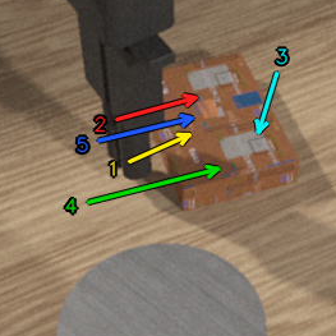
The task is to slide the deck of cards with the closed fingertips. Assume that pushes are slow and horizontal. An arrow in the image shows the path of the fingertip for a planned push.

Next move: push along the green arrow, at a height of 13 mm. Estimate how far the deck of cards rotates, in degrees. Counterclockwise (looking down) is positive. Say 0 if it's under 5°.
26
